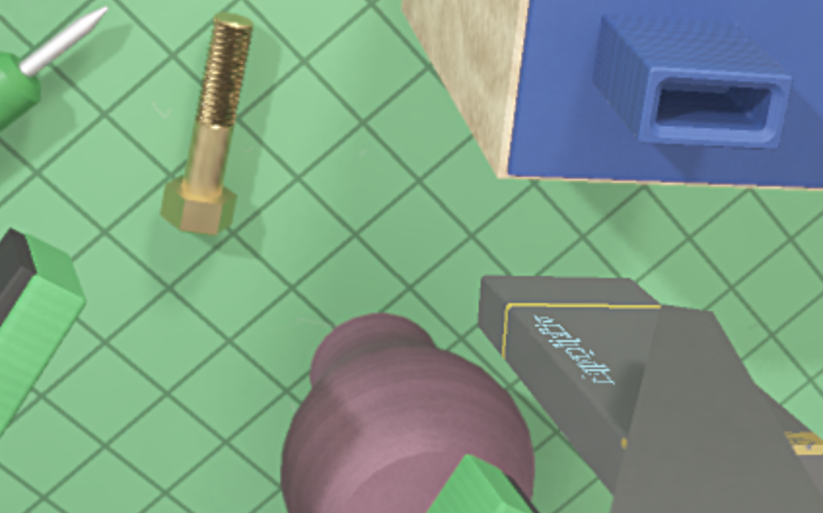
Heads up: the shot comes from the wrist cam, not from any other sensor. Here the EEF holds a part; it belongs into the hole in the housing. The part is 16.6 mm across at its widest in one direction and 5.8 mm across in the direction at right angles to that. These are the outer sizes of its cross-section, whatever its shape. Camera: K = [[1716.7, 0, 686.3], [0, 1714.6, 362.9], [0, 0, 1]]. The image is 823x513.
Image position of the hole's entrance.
x=717, y=110
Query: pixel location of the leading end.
x=554, y=301
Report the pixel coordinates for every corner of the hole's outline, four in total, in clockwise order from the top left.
x=664, y=85, x=776, y=92, x=767, y=134, x=657, y=129
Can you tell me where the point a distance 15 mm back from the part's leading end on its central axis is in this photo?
x=595, y=342
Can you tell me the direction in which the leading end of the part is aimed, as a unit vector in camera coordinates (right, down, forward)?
[-0.33, -0.30, 0.90]
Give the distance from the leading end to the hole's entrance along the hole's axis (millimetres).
66.6
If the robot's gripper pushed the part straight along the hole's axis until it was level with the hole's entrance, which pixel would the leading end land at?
x=434, y=86
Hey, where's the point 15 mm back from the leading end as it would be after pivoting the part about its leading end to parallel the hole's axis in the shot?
x=592, y=369
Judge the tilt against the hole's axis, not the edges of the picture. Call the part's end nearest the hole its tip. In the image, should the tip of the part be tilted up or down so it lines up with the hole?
up
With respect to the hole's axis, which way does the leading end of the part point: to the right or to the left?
Left
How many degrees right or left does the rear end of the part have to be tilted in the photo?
1.5° left.
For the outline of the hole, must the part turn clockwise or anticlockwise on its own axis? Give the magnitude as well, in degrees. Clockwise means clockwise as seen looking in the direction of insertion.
0.0 degrees
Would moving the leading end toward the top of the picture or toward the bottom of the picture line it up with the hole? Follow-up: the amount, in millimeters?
8.5 mm down
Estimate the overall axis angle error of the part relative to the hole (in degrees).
10.9
